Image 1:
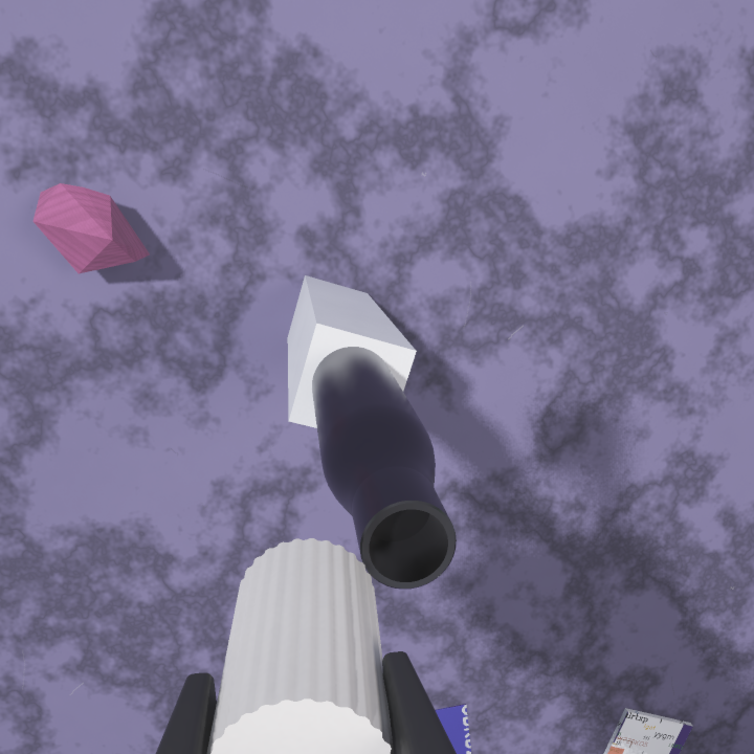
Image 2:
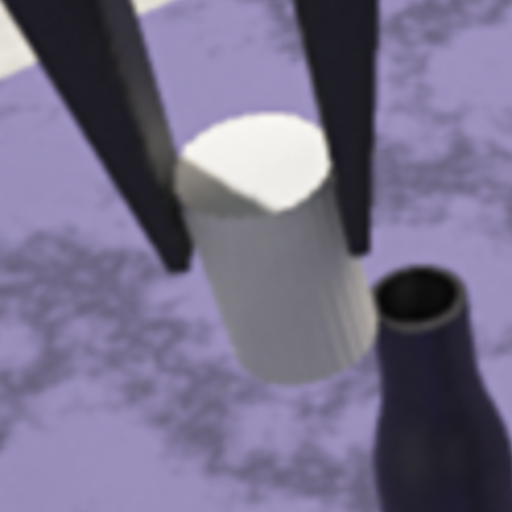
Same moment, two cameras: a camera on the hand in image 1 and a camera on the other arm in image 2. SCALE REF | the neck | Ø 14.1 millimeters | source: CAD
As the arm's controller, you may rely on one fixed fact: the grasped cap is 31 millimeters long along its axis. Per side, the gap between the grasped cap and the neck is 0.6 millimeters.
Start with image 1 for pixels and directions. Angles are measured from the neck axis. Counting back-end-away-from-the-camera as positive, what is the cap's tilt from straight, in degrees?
2 degrees
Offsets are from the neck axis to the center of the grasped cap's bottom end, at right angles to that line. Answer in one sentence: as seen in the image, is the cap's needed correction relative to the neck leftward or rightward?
Its needed correction is rightward.
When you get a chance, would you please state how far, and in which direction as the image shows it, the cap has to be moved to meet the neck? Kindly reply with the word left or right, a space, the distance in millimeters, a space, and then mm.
right 15.7 mm
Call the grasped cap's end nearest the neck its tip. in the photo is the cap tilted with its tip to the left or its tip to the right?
right
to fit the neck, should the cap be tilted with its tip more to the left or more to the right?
left
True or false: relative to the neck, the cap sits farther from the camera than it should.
True
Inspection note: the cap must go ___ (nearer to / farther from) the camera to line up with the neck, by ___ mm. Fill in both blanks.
Nearer to, 4.3 mm
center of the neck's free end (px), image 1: (408, 546)
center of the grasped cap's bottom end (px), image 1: (306, 598)
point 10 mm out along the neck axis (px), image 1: (421, 583)
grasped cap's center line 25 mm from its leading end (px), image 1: (301, 735)
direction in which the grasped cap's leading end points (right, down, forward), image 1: [-0.07, -0.29, 0.95]
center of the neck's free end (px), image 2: (416, 296)
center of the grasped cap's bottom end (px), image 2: (305, 333)
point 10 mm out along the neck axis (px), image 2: (407, 242)
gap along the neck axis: 0.08 cm
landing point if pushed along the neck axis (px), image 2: (306, 337)
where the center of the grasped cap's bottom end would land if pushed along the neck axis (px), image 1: (306, 595)
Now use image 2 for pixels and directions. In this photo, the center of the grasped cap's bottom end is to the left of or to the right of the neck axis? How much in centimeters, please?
left, 1.57 cm
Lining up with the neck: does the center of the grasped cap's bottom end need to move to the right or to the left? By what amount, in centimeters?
right, 1.57 cm
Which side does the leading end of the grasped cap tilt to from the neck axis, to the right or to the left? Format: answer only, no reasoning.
right
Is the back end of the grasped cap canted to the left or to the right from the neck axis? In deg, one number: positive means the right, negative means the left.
-3
